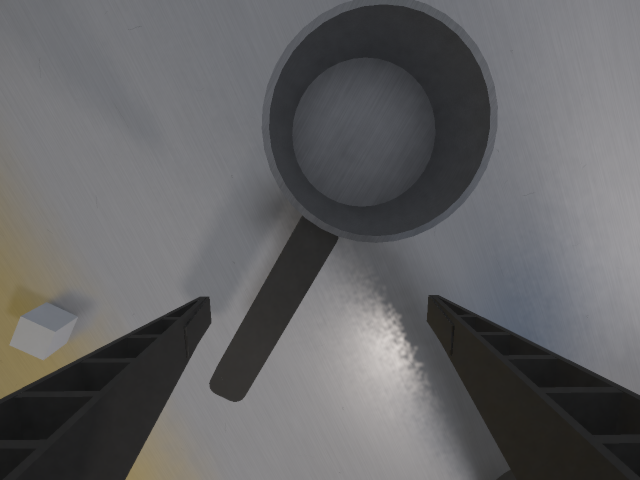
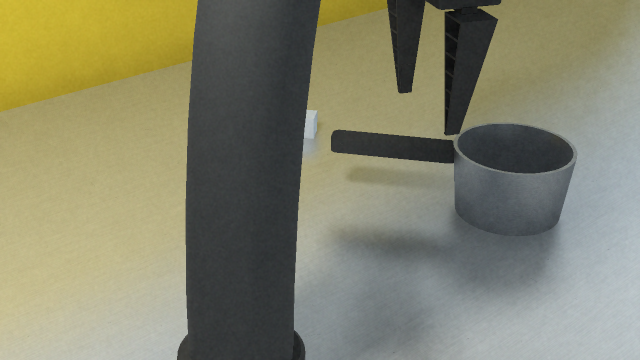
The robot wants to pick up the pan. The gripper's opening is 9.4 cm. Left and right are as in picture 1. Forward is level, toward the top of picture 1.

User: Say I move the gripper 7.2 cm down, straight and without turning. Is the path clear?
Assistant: Yes

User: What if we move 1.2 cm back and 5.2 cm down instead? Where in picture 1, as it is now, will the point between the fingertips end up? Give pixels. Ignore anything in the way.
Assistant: [318, 292]

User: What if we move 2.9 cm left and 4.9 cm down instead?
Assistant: [266, 273]

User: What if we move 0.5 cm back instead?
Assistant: [319, 319]

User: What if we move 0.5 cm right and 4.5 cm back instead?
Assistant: [329, 399]

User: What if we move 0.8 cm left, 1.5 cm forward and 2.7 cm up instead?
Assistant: [297, 299]

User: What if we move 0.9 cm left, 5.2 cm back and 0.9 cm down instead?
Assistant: [300, 401]

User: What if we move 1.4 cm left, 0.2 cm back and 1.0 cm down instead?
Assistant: [289, 304]

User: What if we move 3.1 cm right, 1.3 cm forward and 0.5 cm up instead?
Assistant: [393, 284]
